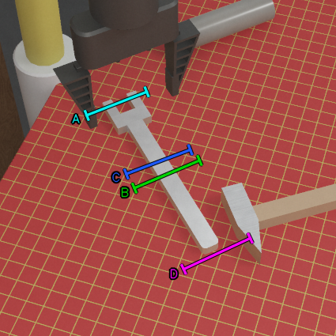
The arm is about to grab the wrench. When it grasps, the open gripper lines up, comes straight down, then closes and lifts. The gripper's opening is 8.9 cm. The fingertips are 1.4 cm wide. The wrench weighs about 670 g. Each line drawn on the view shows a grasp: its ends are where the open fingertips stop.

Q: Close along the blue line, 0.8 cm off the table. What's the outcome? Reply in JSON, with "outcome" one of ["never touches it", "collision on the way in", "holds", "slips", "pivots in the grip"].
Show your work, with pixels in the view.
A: Open fingertips: [126, 173] and [190, 149]
Way in: clear.
The fingers overlap it by 0.5 cm from their tips.
Width at the pads: 2.1 cm
Once gripped, the pads press on it head-on.
Weight: about 670 g
Center of mass: [157, 162], 0.1 cm horizontally from the middle of where it's gripped
The pads can hold that.
Answer: {"outcome": "holds"}
